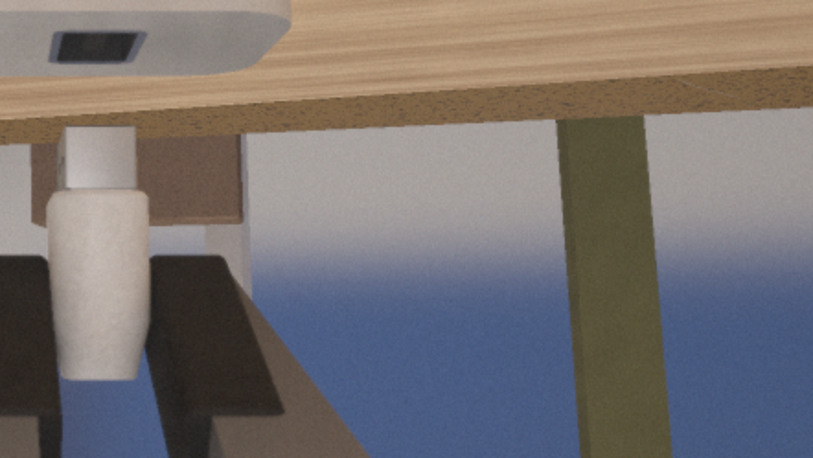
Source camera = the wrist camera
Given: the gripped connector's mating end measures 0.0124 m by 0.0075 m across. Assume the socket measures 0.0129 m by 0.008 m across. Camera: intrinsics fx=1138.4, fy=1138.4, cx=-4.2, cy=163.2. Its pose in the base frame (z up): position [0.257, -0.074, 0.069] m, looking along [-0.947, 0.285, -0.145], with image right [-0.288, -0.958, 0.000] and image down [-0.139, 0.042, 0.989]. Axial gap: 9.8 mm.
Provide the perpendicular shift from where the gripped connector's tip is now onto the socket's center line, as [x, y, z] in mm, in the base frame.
[-0.1, -0.1, 0.0]
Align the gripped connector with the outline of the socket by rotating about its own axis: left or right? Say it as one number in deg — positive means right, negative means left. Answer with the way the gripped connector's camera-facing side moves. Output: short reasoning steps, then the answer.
Across its tip, its midline runs from [60, 134] to [129, 134]
Matched to the socket, that would run from [60, 134] to [129, 134]
So it's rolled about 0°
Answer: 0
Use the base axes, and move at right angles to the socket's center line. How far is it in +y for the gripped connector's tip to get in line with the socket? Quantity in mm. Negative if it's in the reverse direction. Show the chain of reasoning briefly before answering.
Move right ≈ 0.2 mm, along [-0.20, -0.98, 0.00]
Move away from the camera ≈ 0.1 mm, along [-0.98, 0.20, 0.00]
y: 0.2 × -0.98 + 0.1 × 0.2 = -0.2 mm
Answer: -0.2
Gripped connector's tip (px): [95, 134]
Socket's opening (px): [95, 47]
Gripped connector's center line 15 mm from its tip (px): [96, 272]
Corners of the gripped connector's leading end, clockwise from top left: [64, 124], [136, 124], [123, 144], [57, 143]
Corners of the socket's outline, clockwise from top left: [62, 32], [138, 32], [125, 61], [56, 61]
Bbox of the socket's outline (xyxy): [56, 32, 138, 61]
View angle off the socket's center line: 76 degrees
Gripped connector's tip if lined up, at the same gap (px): [96, 134]
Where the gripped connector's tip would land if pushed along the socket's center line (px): [94, 47]
